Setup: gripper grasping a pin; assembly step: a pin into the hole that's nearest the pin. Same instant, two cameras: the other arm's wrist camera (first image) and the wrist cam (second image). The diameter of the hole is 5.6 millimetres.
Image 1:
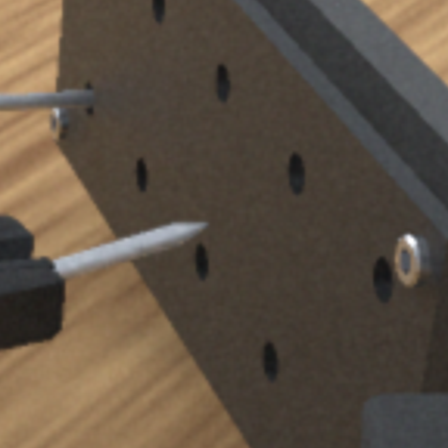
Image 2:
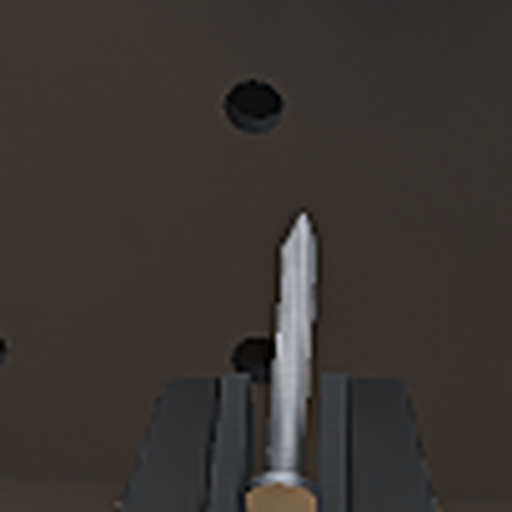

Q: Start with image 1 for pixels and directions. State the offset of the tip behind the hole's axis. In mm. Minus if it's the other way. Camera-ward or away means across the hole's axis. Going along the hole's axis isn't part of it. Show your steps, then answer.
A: Image 1: tip at (207, 224), hole at (296, 173)
Image 2: tip at (303, 215), hole at (254, 107)
Let g be the gap along the axis, d the offset away from image 1's camera, and s the offset downward in image 1
s ≈ 5.7 mm
In image 1 it looks 11.2 mm out along the axis: 0.93 g + 0.38 d = 11.2
In image 2 it looks 6.6 mm across the axis (right is positive): -0.73 d + 0.69 s = 6.6
Solving: g = 13.5 mm, d = -3.7 mm
So: -3.7

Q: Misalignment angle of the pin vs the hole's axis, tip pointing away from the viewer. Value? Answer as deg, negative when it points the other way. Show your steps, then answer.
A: If it were straight, the pin would be seen about 70° from end-on
It's seen about 75° from end-on
Its rear end leans 75 - 70 = 5° away from the viewer, so its tip points toward the viewer
So: -5

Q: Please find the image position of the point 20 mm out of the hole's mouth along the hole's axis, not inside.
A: (146, 182)

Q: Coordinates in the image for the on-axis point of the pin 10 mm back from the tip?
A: (132, 248)

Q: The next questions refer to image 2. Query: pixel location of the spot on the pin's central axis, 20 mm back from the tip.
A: (289, 396)

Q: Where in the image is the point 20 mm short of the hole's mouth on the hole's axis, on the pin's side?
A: (222, 217)

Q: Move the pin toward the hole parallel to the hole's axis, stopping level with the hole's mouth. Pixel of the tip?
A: (318, 140)

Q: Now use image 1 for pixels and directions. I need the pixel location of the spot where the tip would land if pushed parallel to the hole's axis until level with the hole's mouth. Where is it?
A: (310, 218)
